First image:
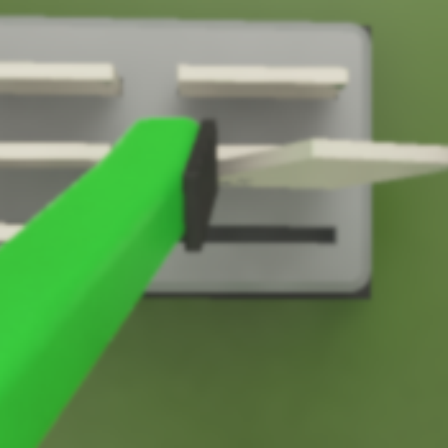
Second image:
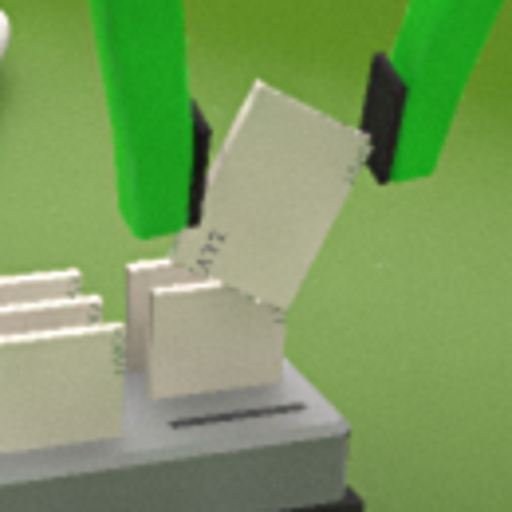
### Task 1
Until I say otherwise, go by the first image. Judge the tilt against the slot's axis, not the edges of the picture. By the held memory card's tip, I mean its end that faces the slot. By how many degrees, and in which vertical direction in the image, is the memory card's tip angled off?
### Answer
4° down
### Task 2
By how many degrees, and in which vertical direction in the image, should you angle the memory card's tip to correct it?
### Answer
4° up
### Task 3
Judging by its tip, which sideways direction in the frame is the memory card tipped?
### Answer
Left
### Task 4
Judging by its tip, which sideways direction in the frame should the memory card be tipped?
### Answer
Right
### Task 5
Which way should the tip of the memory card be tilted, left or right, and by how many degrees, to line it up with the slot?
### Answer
Right, 28 degrees
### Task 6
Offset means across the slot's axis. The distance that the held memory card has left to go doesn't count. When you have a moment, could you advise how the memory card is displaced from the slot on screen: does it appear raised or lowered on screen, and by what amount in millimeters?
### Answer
Raised, 8 mm
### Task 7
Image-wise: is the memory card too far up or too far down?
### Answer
Too far up
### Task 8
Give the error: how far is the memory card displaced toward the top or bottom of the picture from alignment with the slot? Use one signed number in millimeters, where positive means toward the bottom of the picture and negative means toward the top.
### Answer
-8 mm
